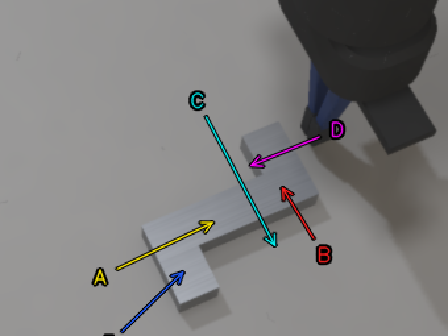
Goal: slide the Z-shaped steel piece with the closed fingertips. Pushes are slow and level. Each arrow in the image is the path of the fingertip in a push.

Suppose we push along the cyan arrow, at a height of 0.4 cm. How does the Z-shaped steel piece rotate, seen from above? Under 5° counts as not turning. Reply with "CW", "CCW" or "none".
CW
